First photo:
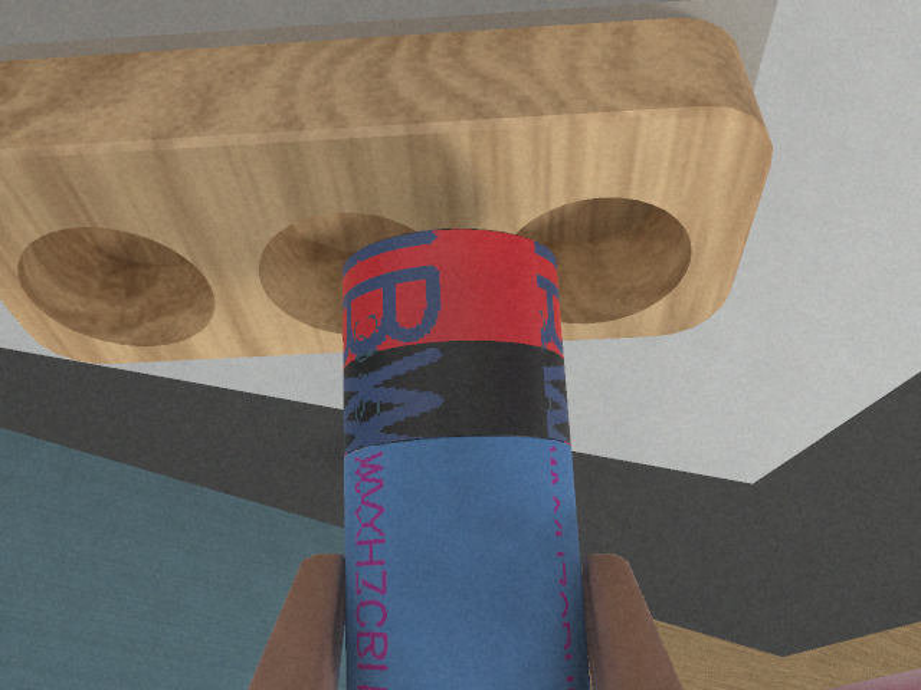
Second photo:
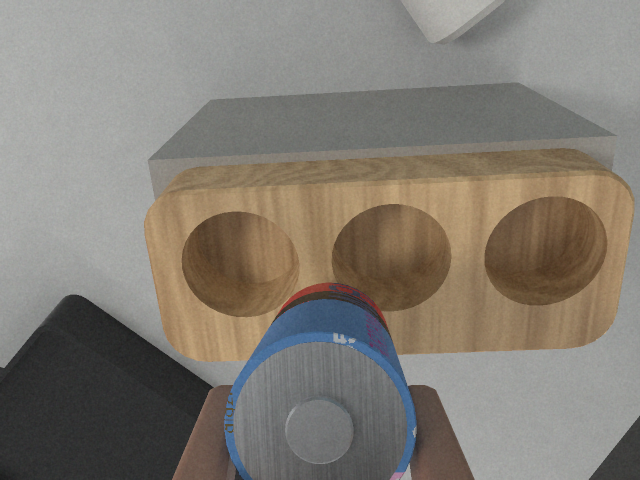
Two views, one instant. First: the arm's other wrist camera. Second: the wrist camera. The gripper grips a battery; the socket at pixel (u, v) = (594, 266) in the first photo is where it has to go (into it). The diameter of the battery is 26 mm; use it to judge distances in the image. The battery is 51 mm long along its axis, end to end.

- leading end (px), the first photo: x=449, y=268
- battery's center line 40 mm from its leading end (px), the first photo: x=465, y=611
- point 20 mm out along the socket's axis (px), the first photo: x=612, y=384
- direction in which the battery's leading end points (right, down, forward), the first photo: [-0.05, -0.96, 0.26]
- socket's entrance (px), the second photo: x=240, y=266
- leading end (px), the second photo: x=330, y=340
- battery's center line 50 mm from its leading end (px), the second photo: x=319, y=427
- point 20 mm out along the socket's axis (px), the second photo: x=225, y=311
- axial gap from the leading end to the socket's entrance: 10.9 mm
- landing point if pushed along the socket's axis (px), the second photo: x=330, y=314
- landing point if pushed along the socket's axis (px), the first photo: x=448, y=204
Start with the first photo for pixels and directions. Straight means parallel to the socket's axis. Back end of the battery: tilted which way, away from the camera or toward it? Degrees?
Away from the camera, 21°
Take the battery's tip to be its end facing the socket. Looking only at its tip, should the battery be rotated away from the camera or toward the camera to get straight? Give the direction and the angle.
Away from the camera, 21°
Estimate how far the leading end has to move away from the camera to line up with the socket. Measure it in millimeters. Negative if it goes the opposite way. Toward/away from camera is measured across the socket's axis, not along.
15.1
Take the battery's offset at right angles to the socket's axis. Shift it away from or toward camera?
Away
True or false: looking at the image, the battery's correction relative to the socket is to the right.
True
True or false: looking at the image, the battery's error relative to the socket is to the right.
False
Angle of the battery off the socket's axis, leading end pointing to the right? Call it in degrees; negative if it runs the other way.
1
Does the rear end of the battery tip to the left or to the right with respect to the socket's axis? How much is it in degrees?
left, 1°
